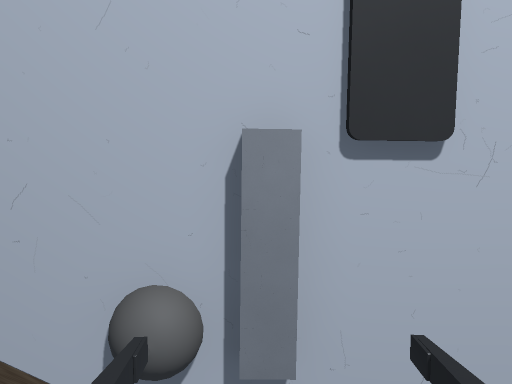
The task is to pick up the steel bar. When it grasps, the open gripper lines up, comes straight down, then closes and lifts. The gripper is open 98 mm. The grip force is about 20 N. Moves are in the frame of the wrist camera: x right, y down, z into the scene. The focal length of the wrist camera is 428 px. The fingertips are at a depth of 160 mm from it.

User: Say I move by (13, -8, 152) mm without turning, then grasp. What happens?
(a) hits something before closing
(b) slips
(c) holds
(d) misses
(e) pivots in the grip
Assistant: c

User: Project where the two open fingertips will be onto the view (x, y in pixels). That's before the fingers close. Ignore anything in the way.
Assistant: (219, 261) and (353, 260)

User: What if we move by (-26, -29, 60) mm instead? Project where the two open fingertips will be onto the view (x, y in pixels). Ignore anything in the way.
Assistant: (126, 249) and (316, 248)
